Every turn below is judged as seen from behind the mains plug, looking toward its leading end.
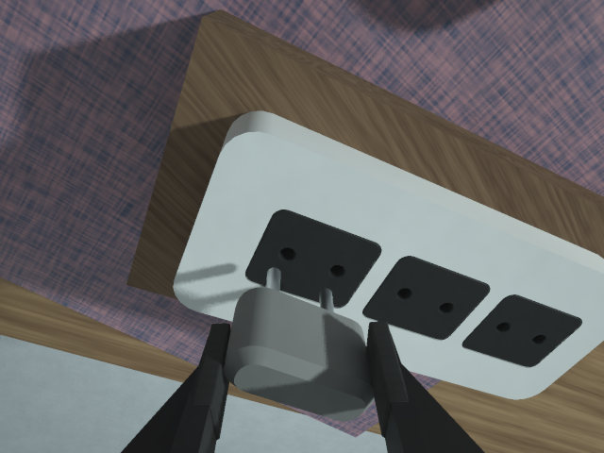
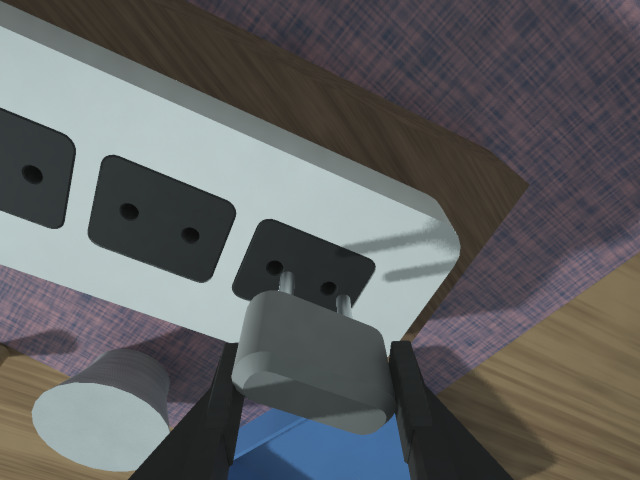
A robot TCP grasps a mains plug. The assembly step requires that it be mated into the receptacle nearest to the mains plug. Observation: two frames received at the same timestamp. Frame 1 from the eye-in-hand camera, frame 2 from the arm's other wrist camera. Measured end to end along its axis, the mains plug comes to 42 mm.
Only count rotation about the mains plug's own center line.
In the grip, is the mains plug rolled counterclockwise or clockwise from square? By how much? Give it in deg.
clockwise, 27°
